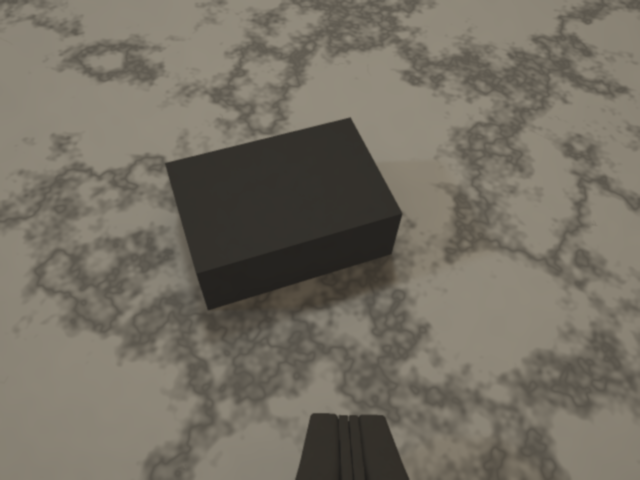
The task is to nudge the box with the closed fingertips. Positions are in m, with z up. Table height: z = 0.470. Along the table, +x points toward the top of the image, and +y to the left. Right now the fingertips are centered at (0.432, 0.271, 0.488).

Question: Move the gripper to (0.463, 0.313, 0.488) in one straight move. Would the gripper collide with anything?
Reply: No

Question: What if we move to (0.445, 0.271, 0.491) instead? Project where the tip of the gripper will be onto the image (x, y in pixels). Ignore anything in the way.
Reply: (346, 379)
